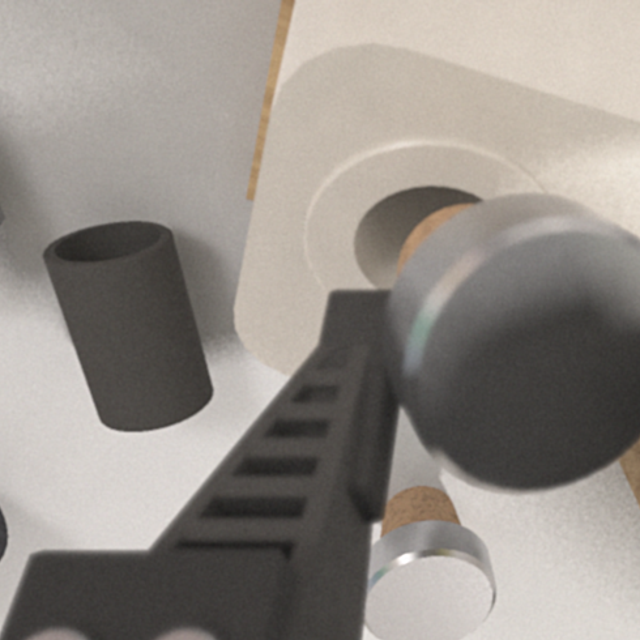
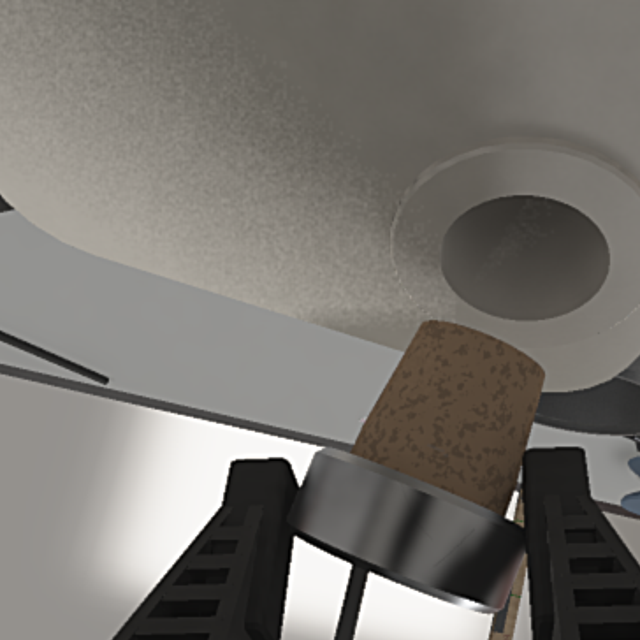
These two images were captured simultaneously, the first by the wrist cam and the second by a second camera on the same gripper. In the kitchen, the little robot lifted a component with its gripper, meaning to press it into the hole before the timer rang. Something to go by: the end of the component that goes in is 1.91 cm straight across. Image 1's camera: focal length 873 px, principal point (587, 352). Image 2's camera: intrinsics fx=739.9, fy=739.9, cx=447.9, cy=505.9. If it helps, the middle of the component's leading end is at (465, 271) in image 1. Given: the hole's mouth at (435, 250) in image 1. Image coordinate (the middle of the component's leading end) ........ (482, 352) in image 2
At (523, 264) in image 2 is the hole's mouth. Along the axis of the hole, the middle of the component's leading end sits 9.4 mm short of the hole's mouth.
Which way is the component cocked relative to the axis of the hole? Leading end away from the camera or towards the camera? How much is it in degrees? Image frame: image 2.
Towards, 22.7°
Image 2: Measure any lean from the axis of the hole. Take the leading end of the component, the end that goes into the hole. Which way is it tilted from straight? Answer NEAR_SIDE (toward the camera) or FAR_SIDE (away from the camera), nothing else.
NEAR_SIDE
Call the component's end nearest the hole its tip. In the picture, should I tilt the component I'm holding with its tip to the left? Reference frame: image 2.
Yes
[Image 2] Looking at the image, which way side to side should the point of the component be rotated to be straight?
Left
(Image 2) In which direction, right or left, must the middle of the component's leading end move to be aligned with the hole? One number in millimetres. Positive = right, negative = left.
4
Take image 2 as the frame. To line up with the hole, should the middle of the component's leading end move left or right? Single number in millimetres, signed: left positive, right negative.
-4
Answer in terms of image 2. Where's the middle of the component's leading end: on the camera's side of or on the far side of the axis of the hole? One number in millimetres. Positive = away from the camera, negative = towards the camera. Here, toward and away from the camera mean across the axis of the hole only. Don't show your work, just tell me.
5
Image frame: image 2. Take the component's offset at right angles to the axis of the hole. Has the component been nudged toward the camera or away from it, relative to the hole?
Away from it
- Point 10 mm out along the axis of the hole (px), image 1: (435, 306)
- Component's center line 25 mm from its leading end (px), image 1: (546, 356)
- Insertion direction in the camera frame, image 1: [-0.12, -0.73, 0.67]
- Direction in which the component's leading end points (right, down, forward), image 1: [-0.41, -0.38, 0.83]
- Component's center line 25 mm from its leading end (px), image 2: (400, 550)
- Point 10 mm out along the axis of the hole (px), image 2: (517, 332)
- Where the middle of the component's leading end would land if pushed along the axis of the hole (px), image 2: (489, 290)
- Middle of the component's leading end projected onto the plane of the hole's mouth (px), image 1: (463, 219)
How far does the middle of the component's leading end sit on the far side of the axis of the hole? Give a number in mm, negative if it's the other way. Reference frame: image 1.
-5
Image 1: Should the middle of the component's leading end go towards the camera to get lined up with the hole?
No
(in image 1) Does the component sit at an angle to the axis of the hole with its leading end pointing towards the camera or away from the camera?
Away
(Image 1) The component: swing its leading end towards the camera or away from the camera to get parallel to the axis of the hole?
Towards
